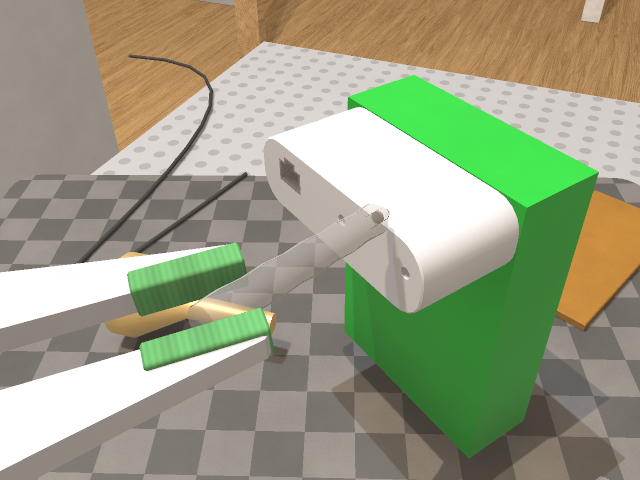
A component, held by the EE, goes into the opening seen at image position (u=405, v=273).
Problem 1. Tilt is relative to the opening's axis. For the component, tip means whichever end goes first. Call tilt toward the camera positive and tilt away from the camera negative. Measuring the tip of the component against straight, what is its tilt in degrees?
-18.5°

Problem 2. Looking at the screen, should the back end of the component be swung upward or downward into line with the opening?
upward

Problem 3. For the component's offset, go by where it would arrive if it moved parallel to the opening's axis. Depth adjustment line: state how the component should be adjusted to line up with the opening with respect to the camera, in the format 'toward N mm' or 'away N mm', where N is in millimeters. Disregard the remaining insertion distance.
away 7.0 mm

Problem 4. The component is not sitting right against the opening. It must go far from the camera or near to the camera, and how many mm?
Far from the camera, by 7.0 mm.

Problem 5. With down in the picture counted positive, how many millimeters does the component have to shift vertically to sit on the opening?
18.3 mm

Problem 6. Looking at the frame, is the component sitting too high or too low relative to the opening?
Too high

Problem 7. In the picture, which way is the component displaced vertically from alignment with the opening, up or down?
Up
